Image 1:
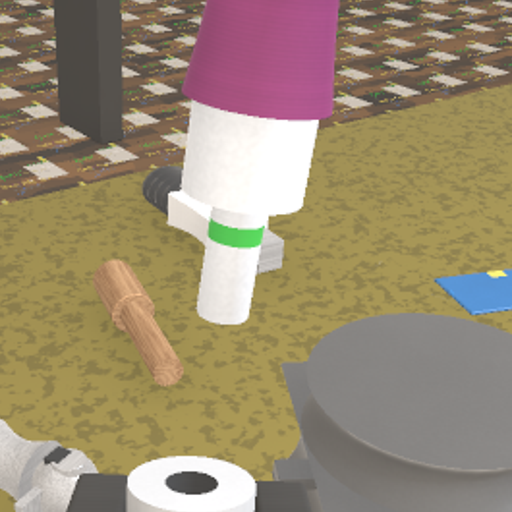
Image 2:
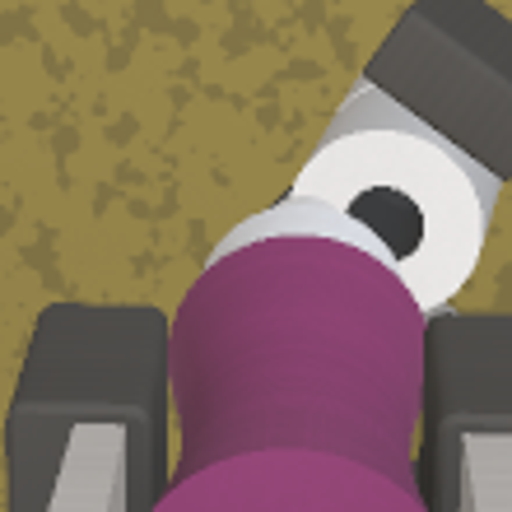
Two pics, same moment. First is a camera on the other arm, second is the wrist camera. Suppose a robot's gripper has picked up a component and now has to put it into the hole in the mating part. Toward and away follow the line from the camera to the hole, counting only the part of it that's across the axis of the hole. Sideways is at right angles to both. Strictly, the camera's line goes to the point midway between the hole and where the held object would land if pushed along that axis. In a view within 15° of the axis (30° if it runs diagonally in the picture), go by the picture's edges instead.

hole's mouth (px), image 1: [191, 482]
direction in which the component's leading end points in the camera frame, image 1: [-0.13, 0.86, 0.49]
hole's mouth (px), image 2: [384, 225]
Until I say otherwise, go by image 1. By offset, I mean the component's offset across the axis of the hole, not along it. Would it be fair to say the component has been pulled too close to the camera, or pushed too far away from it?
pushed
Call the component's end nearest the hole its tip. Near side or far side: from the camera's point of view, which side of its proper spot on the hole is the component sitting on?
Far side
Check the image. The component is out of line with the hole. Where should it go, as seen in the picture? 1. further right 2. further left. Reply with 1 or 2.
2
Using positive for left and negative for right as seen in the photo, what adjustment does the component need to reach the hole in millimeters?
+3 mm
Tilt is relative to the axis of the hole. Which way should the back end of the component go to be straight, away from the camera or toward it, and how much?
Away from the camera, 7 degrees.
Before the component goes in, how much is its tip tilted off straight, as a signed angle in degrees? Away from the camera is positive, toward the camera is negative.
+7°
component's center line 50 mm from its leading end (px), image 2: [294, 466]
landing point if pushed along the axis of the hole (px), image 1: [214, 464]
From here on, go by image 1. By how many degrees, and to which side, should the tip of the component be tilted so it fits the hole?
6° to the right
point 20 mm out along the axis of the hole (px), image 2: [352, 294]
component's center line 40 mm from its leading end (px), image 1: [270, 21]
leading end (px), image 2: [304, 236]
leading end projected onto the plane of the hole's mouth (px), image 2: [347, 158]
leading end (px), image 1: [222, 314]
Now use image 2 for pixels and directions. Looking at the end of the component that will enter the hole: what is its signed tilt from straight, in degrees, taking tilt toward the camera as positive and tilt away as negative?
-5°
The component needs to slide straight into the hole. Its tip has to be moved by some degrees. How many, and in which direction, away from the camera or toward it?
5 degrees, toward the camera.
